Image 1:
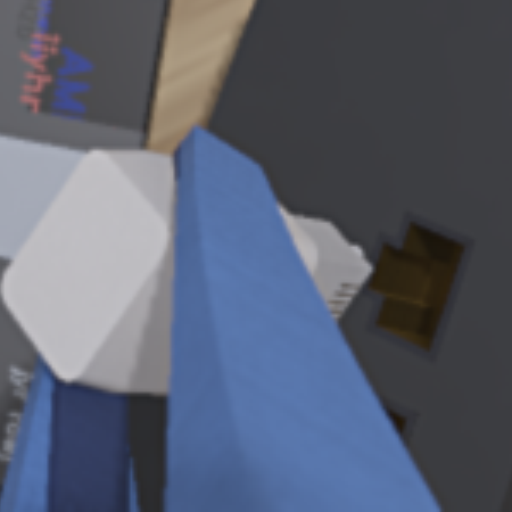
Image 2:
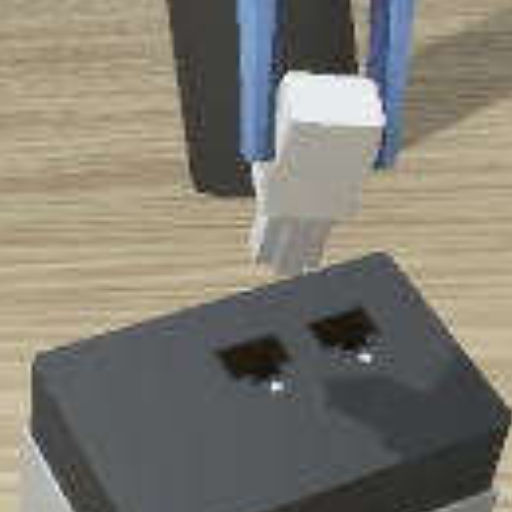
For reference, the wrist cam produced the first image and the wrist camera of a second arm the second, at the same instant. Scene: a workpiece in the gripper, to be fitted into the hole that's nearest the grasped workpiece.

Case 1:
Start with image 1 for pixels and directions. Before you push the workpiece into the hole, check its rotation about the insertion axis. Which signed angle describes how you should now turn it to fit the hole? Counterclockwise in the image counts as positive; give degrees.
+19°
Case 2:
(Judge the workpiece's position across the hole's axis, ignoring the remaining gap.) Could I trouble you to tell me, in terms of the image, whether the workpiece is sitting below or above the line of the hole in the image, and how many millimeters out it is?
Below, 3.1 mm
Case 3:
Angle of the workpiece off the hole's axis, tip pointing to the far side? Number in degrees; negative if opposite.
-6
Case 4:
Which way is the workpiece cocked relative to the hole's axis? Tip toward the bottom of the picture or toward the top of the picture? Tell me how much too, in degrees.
Up, 3°
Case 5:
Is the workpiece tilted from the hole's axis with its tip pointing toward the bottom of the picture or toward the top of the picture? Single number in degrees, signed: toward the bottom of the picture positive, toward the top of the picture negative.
-3
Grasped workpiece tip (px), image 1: (318, 292)
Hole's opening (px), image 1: (420, 285)
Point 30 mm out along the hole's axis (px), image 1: (301, 252)
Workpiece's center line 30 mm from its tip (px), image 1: (133, 269)
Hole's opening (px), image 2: (254, 356)
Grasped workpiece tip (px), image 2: (283, 252)
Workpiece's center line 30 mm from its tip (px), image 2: (323, 130)
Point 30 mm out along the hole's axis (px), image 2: (273, 239)
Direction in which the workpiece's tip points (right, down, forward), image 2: [-0.24, 0.67, 0.71]
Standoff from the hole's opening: 25.0 mm
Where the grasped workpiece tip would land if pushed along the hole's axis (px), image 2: (266, 349)
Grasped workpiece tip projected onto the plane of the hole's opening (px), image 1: (416, 315)
